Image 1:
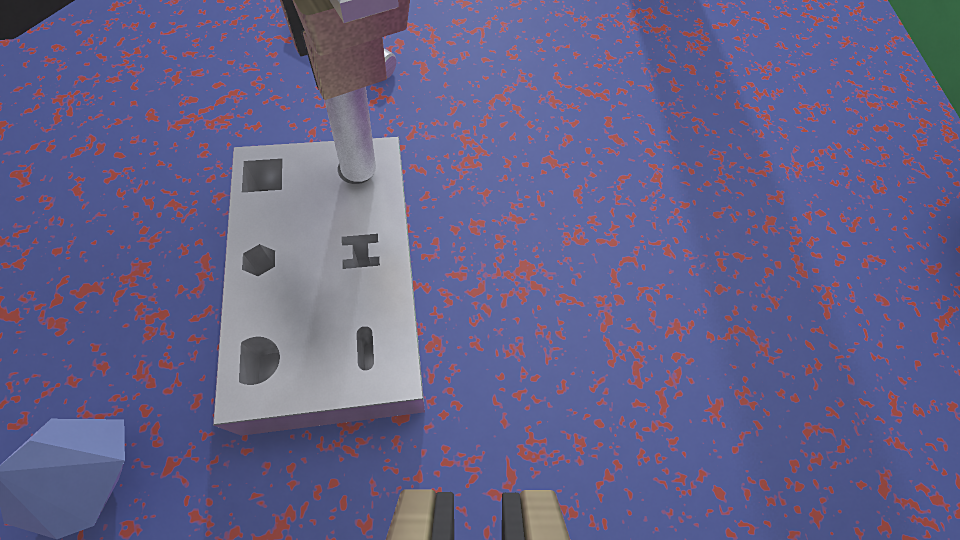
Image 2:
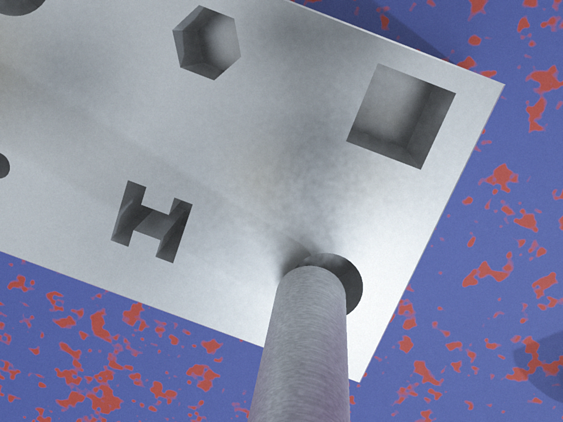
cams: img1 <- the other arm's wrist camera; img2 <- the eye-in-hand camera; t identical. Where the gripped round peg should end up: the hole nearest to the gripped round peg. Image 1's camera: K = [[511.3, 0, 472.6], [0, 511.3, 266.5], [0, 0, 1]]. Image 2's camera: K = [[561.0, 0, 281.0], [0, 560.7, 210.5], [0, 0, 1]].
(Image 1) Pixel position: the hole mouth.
[356, 168]
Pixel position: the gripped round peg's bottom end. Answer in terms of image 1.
[358, 168]
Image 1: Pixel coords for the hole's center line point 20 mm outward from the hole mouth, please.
[350, 141]
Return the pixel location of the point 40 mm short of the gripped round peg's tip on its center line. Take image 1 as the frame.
[348, 109]
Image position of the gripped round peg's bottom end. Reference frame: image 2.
[310, 295]
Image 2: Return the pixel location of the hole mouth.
[325, 287]
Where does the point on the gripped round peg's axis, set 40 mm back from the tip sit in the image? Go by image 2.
[300, 404]
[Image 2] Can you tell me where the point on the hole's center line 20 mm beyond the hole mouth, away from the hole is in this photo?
[325, 328]
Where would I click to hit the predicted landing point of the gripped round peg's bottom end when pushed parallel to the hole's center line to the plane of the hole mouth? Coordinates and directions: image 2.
[311, 288]
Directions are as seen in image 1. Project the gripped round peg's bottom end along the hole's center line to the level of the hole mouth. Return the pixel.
[359, 173]
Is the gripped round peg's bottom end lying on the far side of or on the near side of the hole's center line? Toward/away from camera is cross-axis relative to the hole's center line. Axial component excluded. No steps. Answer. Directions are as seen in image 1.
near side
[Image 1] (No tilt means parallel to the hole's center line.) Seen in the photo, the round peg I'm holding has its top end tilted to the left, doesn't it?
No
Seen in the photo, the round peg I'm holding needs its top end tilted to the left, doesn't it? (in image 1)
Yes
